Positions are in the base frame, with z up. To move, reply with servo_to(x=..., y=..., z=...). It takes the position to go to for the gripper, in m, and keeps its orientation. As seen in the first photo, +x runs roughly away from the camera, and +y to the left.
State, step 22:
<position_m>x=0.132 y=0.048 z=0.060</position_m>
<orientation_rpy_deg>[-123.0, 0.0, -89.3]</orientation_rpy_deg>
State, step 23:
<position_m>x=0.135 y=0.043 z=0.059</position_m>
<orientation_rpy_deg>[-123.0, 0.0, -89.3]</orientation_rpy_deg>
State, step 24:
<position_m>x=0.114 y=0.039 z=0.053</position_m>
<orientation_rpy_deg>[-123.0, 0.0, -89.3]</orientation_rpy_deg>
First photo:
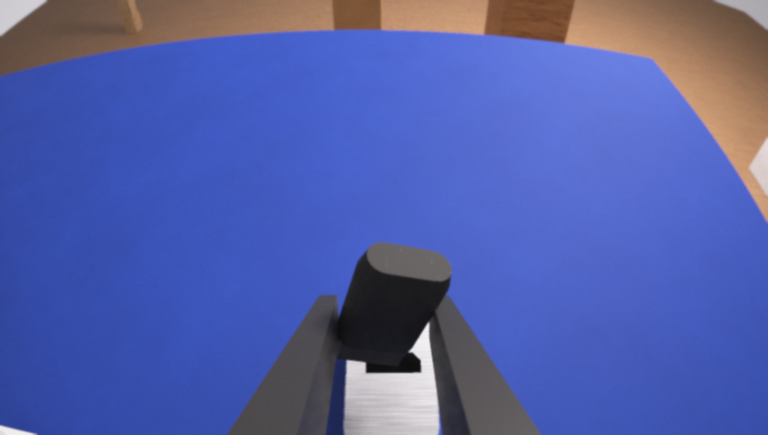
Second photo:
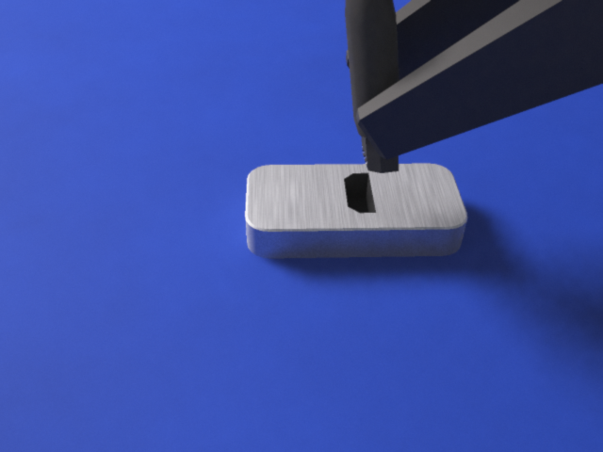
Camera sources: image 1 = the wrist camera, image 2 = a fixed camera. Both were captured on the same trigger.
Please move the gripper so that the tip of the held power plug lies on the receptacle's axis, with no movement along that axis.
servo_to(x=0.118, y=0.029, z=0.053)

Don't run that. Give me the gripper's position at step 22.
x=0.132 y=0.048 z=0.060

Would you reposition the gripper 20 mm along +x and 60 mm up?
servo_to(x=0.134, y=0.039, z=0.113)
